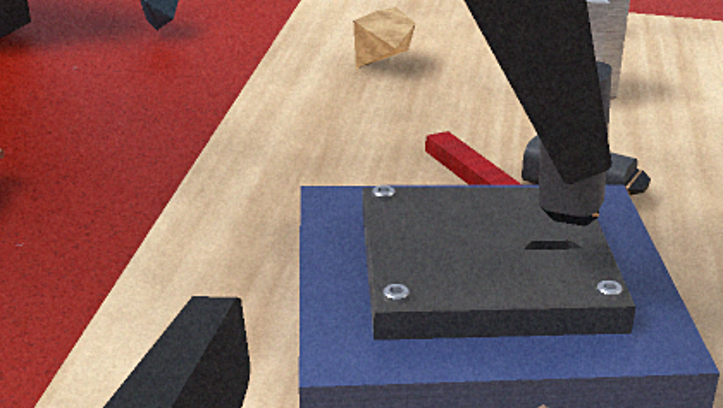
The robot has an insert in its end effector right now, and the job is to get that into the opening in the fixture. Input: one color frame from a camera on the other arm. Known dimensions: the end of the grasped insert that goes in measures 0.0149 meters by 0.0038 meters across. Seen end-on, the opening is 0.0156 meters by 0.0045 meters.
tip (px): (570, 221)
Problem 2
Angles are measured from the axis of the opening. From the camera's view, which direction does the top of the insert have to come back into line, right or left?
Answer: Right
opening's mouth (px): (552, 245)
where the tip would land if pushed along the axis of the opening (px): (565, 265)
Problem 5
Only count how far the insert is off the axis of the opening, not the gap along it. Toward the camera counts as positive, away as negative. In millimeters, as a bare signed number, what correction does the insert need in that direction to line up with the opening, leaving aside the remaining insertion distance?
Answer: -9.5
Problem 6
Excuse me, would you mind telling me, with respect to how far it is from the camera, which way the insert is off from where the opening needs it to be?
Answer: Too near the camera
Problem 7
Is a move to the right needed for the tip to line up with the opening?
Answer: no
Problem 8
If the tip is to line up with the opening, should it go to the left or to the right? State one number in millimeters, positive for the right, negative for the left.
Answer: -4.0
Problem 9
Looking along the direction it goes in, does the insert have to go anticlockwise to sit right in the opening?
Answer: Yes
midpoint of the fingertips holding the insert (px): (578, 154)
